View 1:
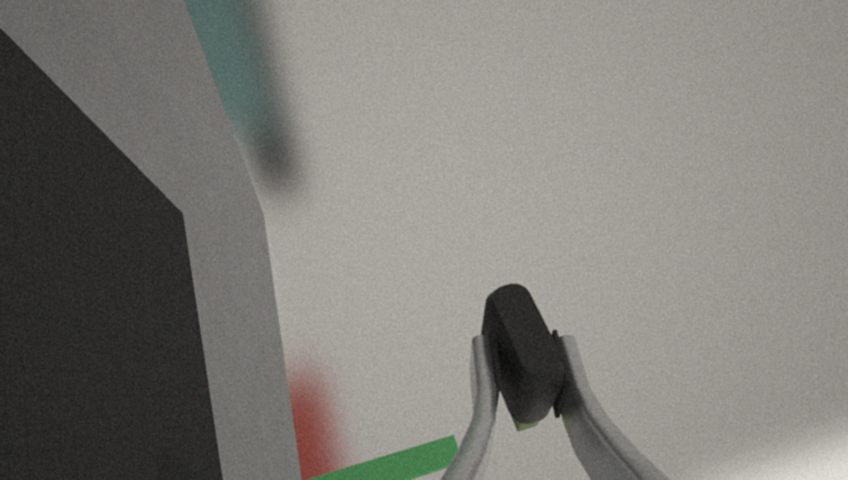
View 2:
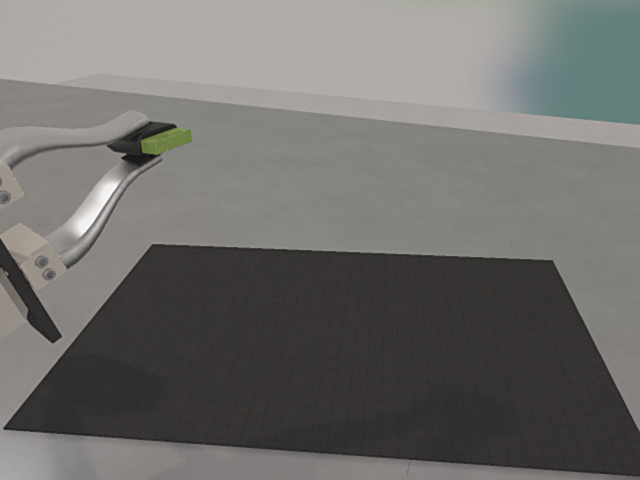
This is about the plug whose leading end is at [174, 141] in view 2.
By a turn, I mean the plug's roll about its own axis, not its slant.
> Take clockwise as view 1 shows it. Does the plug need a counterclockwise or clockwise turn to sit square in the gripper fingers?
Clockwise
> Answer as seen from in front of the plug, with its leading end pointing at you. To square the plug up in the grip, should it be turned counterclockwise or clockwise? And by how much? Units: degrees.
17 degrees counterclockwise
